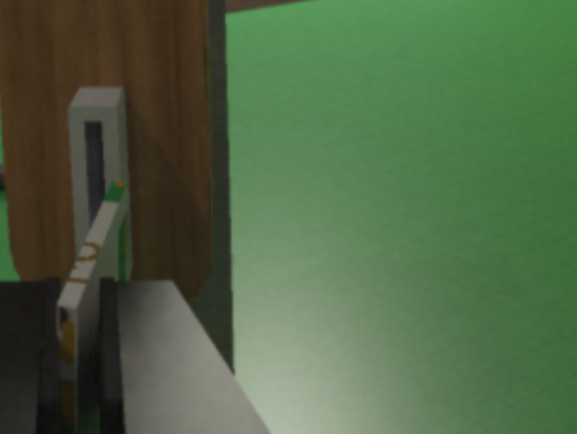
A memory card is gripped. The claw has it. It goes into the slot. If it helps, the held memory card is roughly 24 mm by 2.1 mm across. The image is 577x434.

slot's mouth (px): (97, 204)
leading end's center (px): (119, 261)
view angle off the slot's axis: 25°
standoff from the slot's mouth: 2.1 mm
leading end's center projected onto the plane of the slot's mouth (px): (120, 254)
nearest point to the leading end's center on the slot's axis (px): (95, 210)
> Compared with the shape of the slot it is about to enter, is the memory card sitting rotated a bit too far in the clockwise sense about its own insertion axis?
Yes
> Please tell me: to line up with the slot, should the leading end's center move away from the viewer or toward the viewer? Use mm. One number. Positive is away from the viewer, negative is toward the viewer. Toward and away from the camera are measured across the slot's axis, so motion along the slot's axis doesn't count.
-6.3
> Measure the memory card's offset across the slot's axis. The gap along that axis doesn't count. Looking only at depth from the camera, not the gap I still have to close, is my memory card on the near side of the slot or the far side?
It's on the far side.
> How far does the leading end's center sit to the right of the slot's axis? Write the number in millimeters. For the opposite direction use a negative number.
5.1
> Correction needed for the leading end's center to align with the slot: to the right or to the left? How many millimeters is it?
left, 5.1 mm
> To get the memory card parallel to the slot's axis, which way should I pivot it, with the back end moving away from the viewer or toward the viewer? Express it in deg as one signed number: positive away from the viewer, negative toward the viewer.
-1
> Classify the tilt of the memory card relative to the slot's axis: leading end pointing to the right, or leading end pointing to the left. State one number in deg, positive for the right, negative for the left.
3
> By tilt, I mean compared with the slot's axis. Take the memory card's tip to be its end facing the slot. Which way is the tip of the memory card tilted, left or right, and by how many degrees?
Right, 3 degrees
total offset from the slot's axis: 8.1 mm
